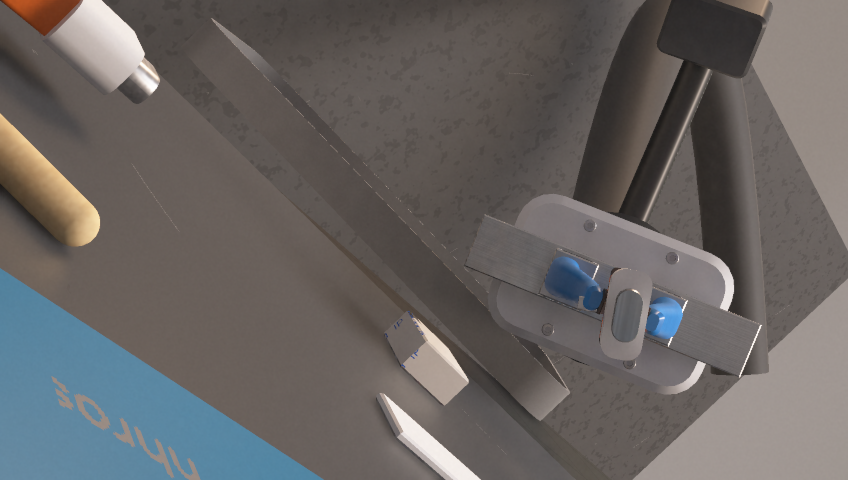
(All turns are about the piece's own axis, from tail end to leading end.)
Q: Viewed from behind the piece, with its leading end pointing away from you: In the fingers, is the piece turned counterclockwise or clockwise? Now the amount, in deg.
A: clockwise, 12 deg

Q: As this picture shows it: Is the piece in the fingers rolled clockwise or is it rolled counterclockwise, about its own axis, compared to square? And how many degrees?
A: counterclockwise, 12 deg
